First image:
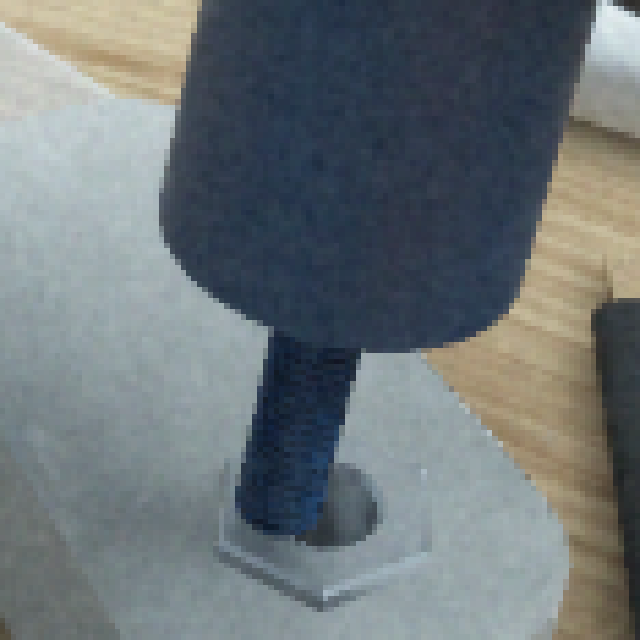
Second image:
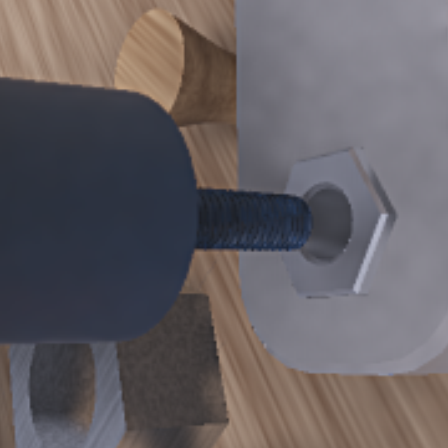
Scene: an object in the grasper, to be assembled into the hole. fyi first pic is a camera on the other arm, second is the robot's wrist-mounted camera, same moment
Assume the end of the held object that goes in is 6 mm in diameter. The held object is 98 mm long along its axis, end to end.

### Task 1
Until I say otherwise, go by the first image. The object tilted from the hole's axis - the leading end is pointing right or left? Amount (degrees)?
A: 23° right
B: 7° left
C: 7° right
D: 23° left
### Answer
B
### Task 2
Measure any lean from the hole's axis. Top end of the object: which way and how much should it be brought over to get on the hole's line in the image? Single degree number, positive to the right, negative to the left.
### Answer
-7°
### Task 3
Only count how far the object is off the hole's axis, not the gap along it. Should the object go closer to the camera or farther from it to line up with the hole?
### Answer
Farther
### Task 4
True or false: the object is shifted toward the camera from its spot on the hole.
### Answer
True
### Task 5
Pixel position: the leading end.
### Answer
x=276, y=507
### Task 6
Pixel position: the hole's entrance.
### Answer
x=325, y=503
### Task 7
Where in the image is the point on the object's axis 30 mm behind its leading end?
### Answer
x=365, y=137
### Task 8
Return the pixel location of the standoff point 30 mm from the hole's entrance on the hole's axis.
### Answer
x=356, y=132
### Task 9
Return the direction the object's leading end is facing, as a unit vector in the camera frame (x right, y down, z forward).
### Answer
[-0.17, 0.58, 0.79]
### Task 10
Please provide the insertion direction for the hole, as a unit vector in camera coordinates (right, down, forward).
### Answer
[-0.04, 0.59, 0.80]
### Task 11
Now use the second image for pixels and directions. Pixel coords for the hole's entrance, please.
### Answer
x=322, y=223
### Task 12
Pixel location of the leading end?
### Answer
x=291, y=222
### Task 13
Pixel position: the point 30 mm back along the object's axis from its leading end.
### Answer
x=48, y=212
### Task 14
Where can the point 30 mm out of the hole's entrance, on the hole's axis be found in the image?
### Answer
x=57, y=195
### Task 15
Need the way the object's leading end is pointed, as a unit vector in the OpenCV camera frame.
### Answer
[0.73, 0.06, 0.68]
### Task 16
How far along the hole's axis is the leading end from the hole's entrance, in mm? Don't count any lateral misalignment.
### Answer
0.8 mm
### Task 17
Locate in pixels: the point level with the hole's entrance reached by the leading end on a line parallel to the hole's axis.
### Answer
x=297, y=223
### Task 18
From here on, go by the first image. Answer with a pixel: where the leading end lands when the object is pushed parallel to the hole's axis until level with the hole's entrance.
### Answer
x=276, y=515
